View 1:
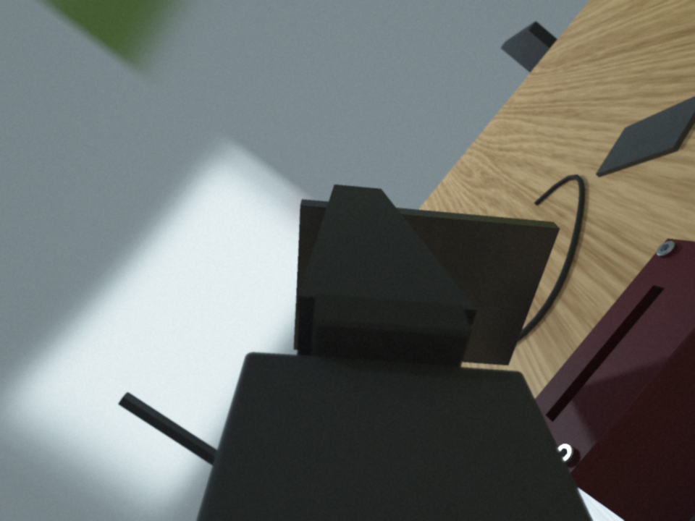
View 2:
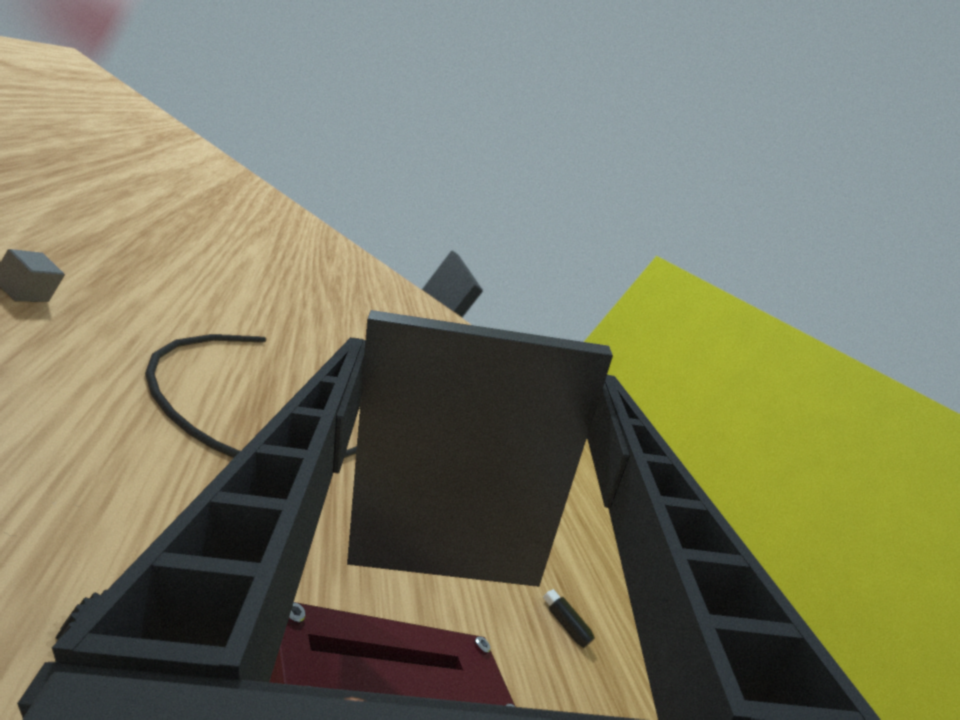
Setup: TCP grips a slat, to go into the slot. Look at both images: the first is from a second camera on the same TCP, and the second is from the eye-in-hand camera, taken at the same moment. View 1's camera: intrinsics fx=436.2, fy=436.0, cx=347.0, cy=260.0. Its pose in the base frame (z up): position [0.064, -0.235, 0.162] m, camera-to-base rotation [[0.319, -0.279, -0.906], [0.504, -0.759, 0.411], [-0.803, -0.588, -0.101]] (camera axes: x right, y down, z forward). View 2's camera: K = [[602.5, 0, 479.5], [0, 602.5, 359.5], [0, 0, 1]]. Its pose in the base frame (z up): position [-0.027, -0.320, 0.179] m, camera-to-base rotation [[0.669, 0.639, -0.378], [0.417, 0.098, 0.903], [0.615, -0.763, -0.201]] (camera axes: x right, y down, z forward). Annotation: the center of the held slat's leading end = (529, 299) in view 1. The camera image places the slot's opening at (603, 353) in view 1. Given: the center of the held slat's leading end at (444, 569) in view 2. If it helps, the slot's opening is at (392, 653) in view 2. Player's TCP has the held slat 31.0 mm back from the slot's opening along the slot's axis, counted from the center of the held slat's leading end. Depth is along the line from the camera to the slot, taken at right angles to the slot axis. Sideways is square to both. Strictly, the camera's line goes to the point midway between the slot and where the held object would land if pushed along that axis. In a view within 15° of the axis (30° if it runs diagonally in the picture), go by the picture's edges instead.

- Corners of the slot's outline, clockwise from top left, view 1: (653, 285), (665, 288), (552, 422), (545, 414)
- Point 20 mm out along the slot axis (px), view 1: (561, 321)
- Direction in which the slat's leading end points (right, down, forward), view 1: [1.00, 0.08, 0.05]
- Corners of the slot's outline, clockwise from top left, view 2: (307, 633), (458, 656), (463, 670), (310, 650)
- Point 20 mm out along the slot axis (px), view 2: (429, 610)
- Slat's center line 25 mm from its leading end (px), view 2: (456, 511)
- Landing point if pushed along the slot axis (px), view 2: (387, 635)
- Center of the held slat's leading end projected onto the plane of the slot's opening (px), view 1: (592, 347)

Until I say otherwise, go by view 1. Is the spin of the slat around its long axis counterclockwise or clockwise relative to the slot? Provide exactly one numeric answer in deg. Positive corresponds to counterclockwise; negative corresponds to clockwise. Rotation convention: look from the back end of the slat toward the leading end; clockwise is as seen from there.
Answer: -22

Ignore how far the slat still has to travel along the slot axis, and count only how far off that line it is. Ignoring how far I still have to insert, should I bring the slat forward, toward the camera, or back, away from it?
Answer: I should bring it forward.

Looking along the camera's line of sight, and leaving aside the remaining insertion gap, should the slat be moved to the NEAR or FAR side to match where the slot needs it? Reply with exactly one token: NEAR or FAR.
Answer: NEAR
